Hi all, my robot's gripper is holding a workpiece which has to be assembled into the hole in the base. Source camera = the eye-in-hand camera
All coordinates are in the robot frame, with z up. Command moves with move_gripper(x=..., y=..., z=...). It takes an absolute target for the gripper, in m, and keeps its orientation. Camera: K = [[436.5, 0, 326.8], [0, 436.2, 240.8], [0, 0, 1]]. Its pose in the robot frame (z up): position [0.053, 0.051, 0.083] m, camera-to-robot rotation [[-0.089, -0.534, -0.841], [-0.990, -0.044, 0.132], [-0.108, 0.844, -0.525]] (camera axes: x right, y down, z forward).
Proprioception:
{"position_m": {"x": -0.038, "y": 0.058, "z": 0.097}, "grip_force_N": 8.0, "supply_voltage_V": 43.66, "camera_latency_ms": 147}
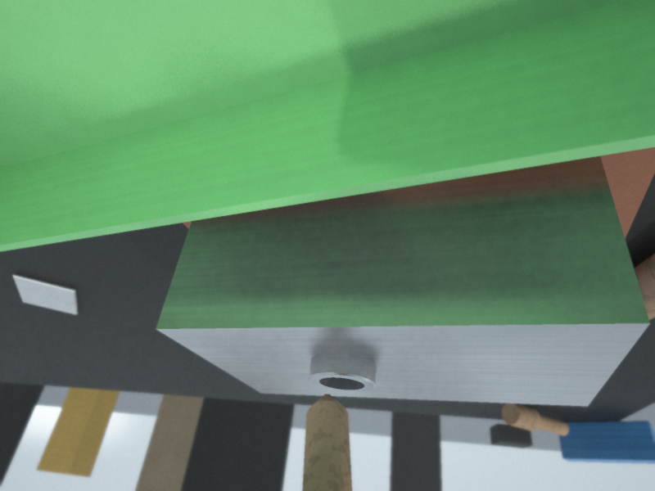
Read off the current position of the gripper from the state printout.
{"x": -0.038, "y": 0.058, "z": 0.097}
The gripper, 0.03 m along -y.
move_gripper(x=-0.038, y=0.028, z=0.097)
